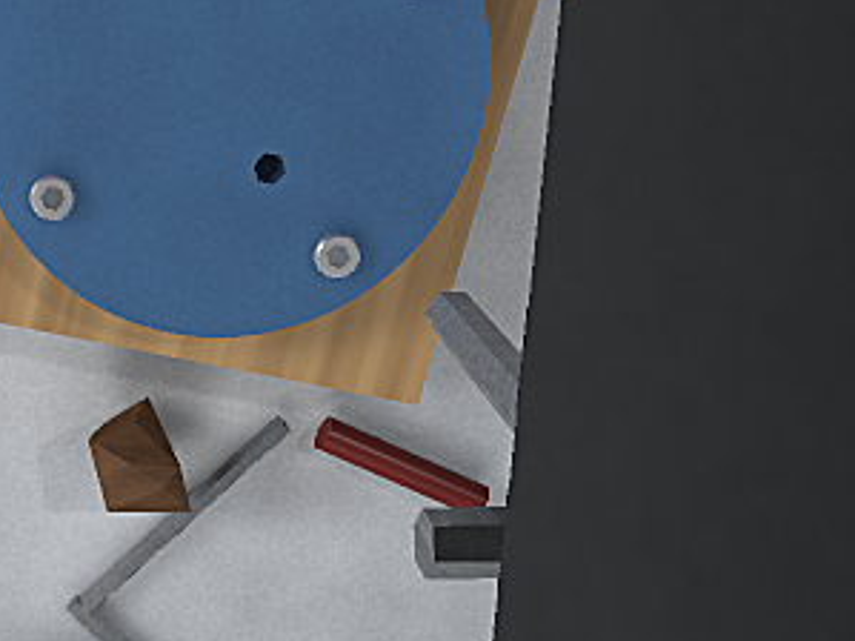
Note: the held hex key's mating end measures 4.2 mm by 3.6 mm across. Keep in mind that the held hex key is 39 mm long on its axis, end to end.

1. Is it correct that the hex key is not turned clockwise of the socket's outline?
Yes
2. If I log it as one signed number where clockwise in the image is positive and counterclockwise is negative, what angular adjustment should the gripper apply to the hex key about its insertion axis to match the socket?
11°
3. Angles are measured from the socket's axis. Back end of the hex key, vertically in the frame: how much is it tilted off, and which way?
8°, down
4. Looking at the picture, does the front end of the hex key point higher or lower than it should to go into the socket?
higher
